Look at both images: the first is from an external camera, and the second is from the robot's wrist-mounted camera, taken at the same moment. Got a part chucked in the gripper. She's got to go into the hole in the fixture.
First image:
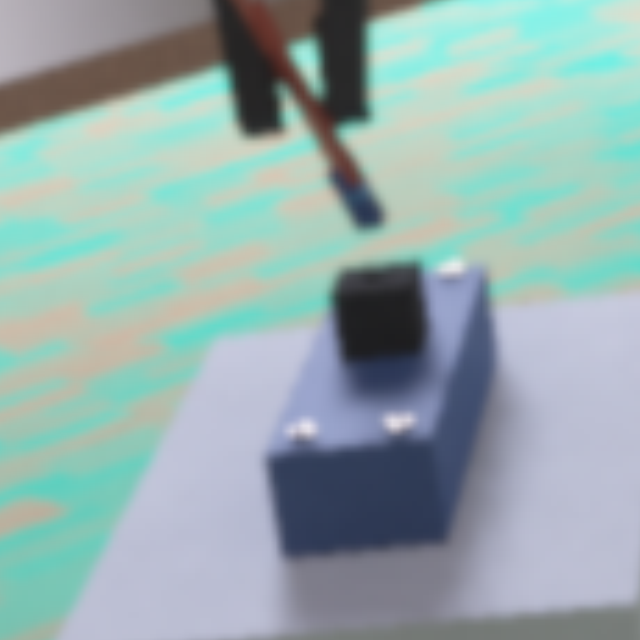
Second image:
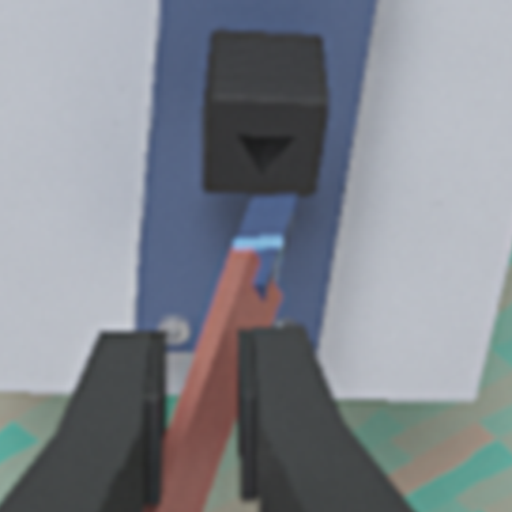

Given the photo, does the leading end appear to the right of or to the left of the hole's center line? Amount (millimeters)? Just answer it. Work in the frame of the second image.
2 mm right
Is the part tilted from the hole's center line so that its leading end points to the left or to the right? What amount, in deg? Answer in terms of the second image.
20° right
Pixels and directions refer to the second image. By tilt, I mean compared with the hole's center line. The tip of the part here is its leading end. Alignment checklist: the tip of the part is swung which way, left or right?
right
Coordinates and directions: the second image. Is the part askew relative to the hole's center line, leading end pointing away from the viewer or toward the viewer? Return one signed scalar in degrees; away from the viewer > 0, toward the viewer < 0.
-6
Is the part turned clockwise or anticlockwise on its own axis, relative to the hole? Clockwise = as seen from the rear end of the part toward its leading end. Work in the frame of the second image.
Anticlockwise
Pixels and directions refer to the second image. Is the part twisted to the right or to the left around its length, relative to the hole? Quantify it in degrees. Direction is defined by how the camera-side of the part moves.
31° left
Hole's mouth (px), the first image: (375, 276)
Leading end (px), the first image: (376, 224)
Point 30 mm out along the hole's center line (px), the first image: (347, 100)
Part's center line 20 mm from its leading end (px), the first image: (318, 123)
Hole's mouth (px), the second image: (264, 149)
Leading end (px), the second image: (281, 206)
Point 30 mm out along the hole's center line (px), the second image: (274, 366)
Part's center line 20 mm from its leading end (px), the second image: (224, 364)
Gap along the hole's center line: 9 mm
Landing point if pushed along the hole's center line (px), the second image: (277, 150)
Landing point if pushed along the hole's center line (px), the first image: (384, 275)
